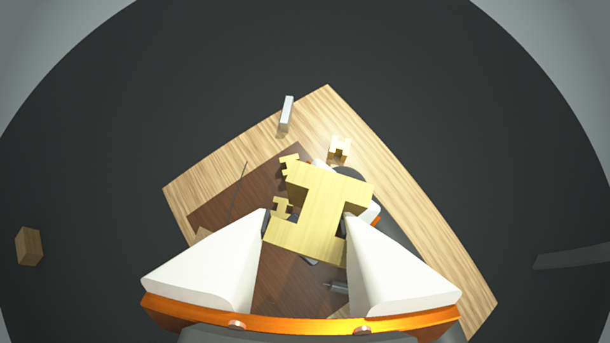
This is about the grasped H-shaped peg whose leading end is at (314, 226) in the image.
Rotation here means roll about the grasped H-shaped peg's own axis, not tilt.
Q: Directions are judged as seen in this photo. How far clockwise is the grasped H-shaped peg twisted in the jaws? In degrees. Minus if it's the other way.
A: 17
